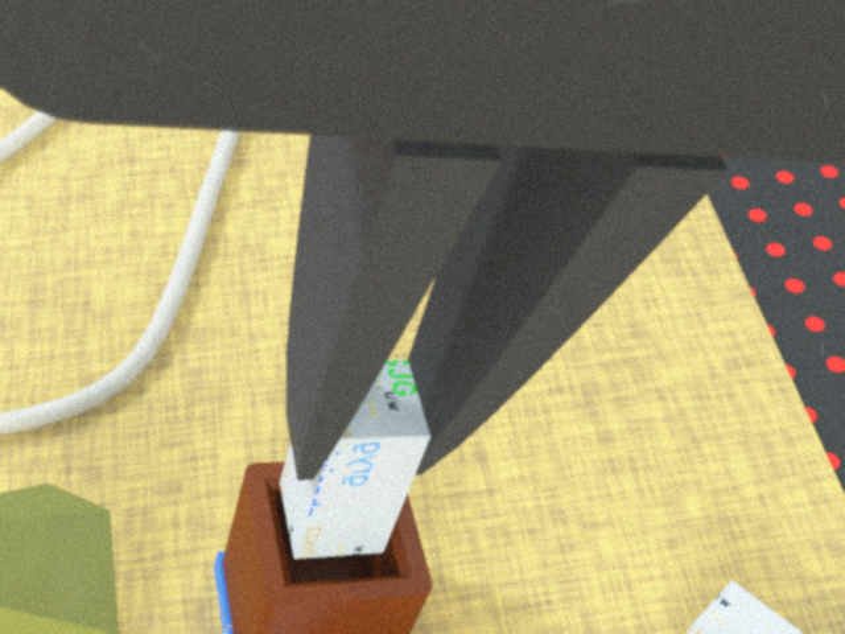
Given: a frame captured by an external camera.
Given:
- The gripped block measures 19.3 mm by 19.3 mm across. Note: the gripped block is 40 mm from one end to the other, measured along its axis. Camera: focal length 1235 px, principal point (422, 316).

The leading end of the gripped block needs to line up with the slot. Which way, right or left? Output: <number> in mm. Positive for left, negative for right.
-2.1

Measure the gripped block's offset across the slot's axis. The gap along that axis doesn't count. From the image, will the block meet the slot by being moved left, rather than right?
No

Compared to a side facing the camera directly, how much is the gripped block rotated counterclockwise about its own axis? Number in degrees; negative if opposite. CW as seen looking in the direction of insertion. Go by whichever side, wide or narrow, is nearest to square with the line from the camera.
27

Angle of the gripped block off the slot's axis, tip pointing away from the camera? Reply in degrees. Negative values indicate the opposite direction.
0

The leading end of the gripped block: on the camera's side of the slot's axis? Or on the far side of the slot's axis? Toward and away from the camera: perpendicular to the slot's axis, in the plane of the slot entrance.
Far side
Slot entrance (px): (337, 526)
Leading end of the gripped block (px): (330, 517)
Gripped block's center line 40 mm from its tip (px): (371, 399)
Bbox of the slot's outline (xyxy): [274, 479, 402, 579]
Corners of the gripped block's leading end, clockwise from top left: (279, 482), (364, 478), (382, 552), (294, 558)
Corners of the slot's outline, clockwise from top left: (274, 484), (378, 479), (402, 570), (292, 579)
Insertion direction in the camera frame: [-0.25, 0.68, 0.69]
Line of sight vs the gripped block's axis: 36°
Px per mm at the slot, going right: 4.6
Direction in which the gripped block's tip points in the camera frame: [-0.25, 0.68, 0.69]
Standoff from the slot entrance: 1.3 mm
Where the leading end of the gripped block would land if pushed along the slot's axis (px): (329, 520)
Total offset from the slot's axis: 2.2 mm
